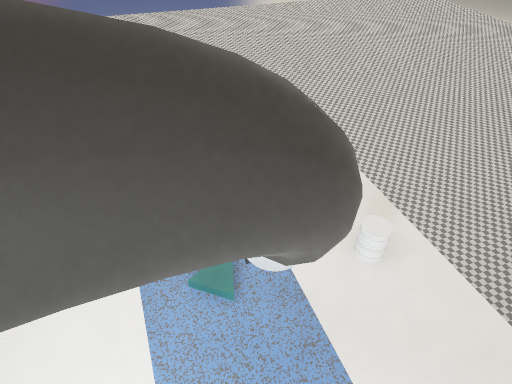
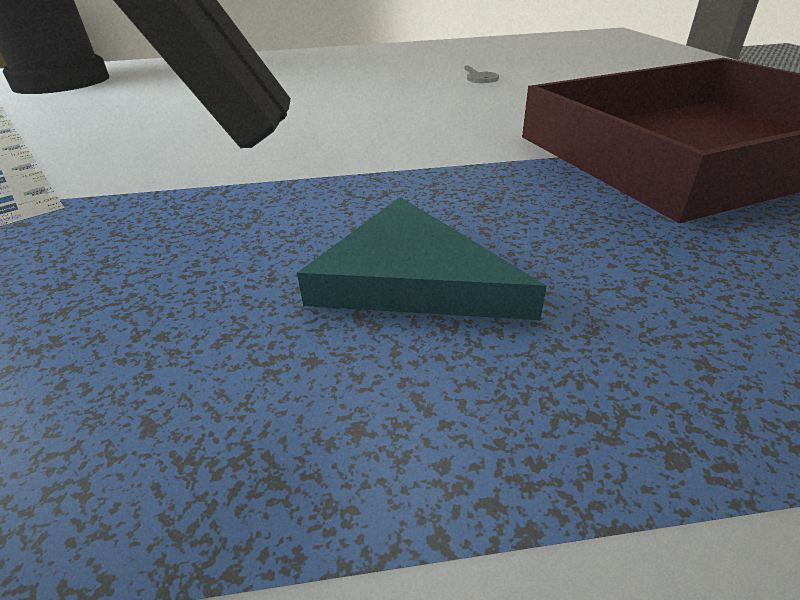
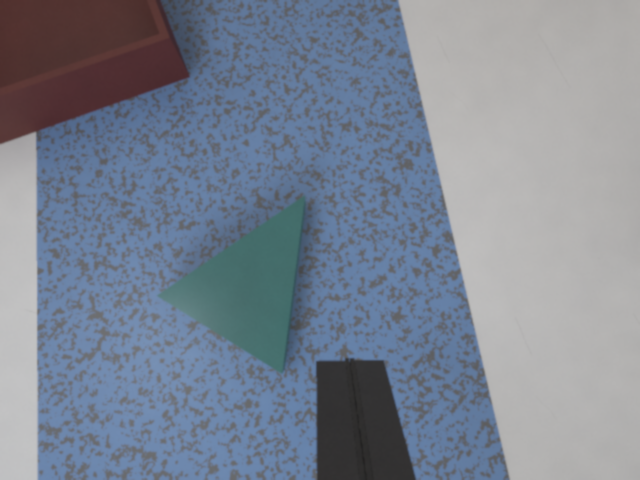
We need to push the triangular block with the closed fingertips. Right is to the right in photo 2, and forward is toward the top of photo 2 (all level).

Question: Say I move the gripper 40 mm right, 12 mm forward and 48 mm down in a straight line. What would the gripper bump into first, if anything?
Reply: Nothing
